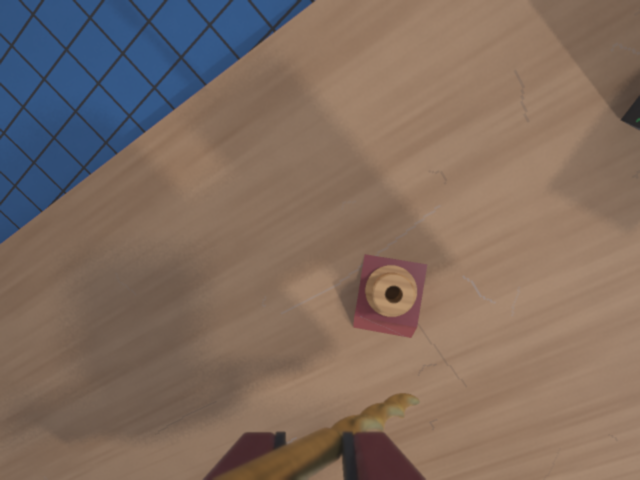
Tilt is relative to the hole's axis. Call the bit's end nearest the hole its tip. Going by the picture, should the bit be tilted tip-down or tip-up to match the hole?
tip-up
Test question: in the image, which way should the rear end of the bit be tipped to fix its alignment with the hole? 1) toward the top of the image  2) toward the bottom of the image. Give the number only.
2
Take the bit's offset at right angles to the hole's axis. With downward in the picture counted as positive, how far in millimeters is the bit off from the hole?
+18.5 mm
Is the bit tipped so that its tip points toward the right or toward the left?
Its tip points toward the right.
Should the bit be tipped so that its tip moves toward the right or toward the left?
Its tip should move toward the left.
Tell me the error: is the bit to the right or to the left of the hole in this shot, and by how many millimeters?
To the right, 1.4 millimeters
